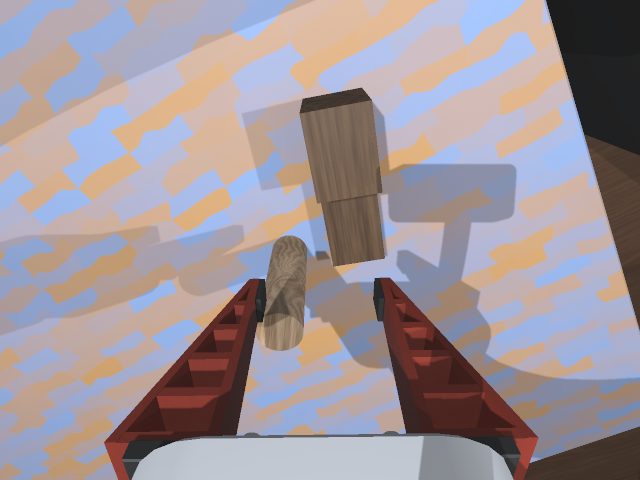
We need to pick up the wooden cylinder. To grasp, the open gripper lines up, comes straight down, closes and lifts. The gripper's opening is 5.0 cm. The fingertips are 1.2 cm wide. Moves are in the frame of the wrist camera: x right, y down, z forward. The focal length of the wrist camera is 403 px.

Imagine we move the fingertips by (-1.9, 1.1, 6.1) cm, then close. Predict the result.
It's held firmly, and lifts cleanly.
